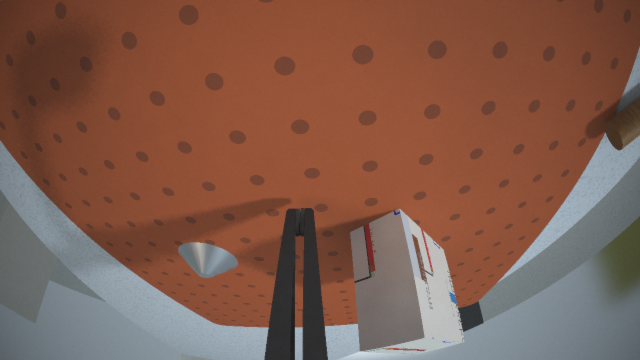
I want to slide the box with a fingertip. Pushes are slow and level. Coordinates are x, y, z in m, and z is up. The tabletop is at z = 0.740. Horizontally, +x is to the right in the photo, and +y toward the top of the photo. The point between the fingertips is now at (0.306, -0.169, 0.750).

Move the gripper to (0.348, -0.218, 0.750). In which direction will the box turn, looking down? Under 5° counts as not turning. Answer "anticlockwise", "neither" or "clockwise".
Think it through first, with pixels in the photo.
The push goes from (300, 210) to (367, 252).
In the photo, it goes mostly right.
The center of mass is at (412, 291). Projected to the push's height, it's at (405, 254).
The push's line passes below the center of mass.
Pushing right, below the center of mass, turns it counterclockwise.
Answer: anticlockwise

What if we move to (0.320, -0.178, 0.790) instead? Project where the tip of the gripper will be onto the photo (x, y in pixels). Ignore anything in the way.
(330, 288)
